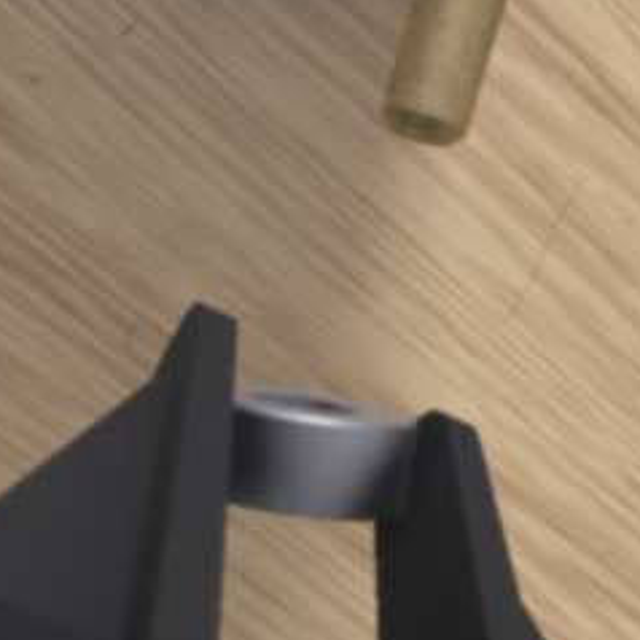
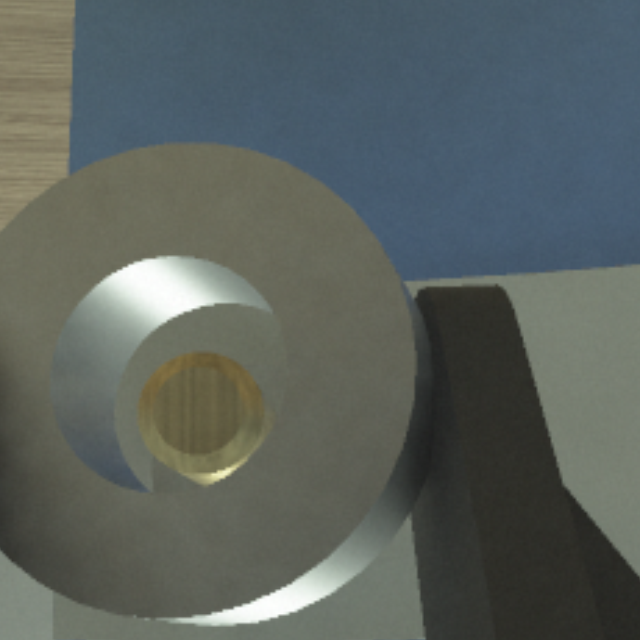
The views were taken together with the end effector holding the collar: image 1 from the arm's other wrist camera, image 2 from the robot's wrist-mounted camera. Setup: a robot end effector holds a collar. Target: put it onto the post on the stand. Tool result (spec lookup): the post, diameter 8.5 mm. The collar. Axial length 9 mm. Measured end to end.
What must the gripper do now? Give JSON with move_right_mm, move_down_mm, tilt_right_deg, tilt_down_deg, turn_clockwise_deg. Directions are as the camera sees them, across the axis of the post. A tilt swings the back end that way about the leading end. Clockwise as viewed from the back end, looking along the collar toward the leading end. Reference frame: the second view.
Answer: {"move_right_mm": -4.4, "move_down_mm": -3.2, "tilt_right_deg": 9, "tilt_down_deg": 3, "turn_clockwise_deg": 0}
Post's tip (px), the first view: (419, 136)
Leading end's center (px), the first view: (303, 403)
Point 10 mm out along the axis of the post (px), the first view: (389, 237)
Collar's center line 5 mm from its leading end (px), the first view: (295, 456)
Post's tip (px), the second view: (198, 410)
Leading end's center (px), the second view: (219, 407)
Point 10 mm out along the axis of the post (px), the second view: (177, 391)
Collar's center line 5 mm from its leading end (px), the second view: (189, 388)
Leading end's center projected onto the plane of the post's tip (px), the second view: (265, 456)
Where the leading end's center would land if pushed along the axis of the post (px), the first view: (388, 116)
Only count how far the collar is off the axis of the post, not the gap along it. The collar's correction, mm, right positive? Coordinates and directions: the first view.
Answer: 3 mm
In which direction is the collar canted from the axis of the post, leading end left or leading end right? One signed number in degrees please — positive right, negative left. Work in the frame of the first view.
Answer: -8
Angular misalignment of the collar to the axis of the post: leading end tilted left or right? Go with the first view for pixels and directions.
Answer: Left
